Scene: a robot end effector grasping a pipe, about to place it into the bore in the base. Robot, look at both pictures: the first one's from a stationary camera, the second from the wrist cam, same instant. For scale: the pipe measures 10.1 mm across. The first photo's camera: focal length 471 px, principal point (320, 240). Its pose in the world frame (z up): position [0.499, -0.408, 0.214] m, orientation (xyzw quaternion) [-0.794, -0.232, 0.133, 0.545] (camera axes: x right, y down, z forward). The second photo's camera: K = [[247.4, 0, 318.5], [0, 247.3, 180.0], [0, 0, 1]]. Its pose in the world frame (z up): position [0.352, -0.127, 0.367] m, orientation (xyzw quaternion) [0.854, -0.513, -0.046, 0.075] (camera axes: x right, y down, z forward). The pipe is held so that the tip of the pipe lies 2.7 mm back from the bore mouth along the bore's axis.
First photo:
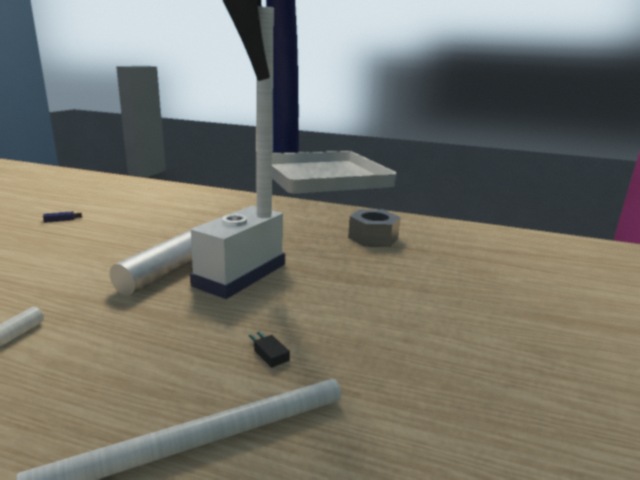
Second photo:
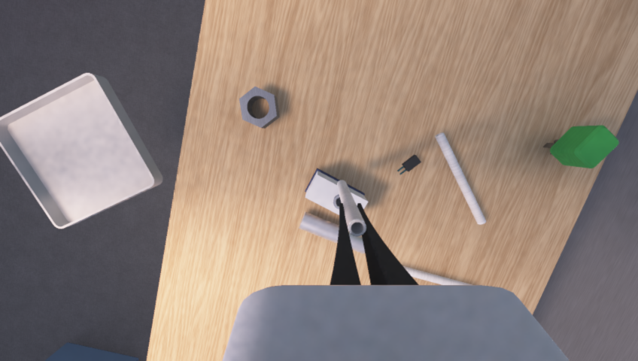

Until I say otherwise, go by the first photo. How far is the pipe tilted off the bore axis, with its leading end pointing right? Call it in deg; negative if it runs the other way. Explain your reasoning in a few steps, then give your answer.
Leading end at (264, 216)
50 mm back along its center line: (264, 140)
If it were straight, that would be at (263, 140)
The difference has a component of 0.4 px right
At about 1.61 px/mm, that's 0.4 / 1.61 = 0.2 mm
Its back end leans asin(0.2 / 50) = 0° that way
=> 0
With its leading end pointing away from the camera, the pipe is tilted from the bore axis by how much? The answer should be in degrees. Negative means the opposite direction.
-1
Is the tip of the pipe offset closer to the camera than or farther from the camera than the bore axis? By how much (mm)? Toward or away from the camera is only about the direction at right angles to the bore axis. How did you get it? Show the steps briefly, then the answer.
The first photo: leading end at (264, 216), bore at (234, 218)
The second photo: leading end at (341, 184), bore at (340, 202)
Let g be the gap along the axis, d the offset away from the first photo's camera, and s the offset to the right in the first photo
s ≈ 19.4 mm
In the first photo it looks 1.0 mm out along the axis: 0.94 g + 0.33 d - 0.01 s = 1.0
In the second photo it looks 6.7 mm across the axis (right is positive): -0.99 d + 0.12 s = 6.7
Solving: g = 2.8 mm, d = -4.4 mm
=> 4.4 mm closer
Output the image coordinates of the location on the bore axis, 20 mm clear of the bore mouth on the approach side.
(233, 189)
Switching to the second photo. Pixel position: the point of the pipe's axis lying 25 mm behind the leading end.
(343, 189)
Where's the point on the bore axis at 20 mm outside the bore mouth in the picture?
(342, 207)
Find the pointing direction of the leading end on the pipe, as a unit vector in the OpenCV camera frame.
[0.02, -0.18, 0.98]
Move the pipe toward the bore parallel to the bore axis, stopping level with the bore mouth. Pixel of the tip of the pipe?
(341, 184)
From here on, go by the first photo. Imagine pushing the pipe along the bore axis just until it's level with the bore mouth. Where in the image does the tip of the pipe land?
(264, 220)
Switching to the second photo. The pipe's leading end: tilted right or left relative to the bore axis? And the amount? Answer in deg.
1° right
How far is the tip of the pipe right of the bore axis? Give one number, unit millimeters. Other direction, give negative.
0.5
